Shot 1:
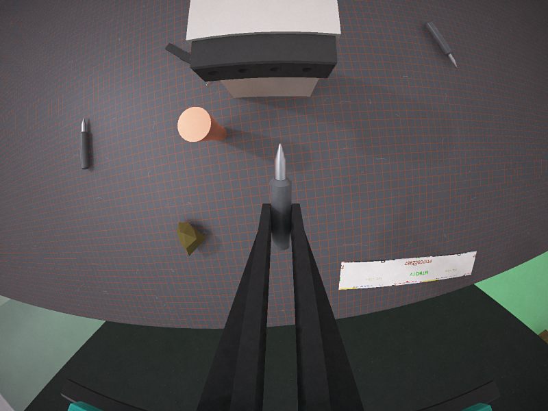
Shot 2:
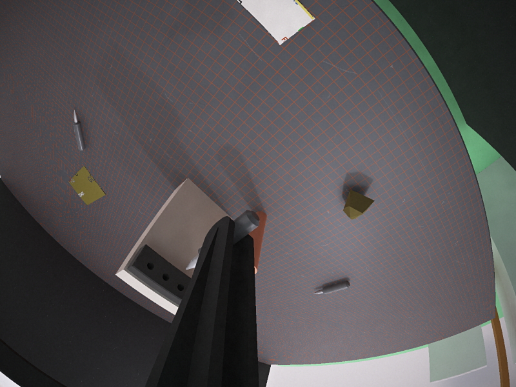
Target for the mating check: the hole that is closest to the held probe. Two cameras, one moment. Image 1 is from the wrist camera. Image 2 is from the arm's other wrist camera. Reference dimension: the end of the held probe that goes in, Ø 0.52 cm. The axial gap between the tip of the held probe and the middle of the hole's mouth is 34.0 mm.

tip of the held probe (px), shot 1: [280, 143]
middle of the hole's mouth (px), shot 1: [276, 69]
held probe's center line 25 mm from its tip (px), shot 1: [280, 195]
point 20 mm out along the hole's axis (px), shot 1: [276, 112]
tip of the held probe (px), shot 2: [186, 269]
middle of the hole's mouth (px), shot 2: [165, 277]
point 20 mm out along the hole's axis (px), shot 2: [178, 272]
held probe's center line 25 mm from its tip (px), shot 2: [212, 248]
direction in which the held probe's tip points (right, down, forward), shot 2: [-0.75, 0.61, 0.26]
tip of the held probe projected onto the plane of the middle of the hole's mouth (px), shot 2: [163, 277]
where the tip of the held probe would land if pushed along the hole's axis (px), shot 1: [279, 68]
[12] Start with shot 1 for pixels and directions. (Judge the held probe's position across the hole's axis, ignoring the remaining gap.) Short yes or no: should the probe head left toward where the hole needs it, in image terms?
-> Yes
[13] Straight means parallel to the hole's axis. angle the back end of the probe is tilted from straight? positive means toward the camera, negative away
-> -20°
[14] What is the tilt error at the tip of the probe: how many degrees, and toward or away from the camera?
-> 20° toward the camera
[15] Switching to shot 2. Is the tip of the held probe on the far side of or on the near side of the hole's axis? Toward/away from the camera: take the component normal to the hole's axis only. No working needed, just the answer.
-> near side
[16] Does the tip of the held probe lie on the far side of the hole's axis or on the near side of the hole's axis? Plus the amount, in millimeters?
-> 1.7 mm to the near side
